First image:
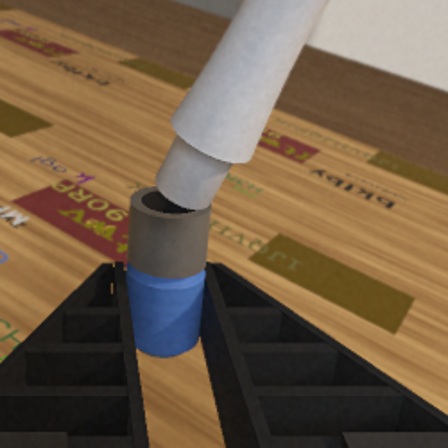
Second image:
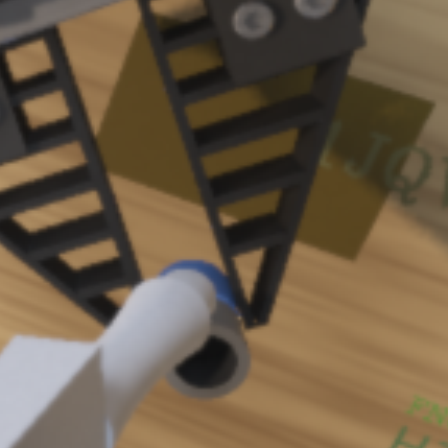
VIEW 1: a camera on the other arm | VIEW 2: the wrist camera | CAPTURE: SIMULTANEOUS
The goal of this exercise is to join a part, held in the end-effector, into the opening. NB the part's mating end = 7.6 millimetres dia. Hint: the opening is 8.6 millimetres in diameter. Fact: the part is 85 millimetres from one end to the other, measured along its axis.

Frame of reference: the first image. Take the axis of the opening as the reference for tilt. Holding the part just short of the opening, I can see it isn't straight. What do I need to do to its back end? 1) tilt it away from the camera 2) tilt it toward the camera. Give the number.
1

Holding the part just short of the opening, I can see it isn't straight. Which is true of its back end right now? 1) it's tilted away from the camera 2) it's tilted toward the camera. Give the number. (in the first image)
2

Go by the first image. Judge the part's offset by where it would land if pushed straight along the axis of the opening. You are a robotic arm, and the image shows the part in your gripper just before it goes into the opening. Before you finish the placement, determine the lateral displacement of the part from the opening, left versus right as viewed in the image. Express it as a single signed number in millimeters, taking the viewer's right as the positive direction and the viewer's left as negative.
+1.4 mm

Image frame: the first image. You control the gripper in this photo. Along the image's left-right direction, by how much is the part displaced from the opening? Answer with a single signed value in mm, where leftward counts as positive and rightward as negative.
-1.4 mm

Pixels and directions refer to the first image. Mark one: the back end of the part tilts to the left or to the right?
right

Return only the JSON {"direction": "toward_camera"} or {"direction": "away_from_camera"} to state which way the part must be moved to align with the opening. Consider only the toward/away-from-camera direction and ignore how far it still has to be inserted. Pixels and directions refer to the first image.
{"direction": "away_from_camera"}
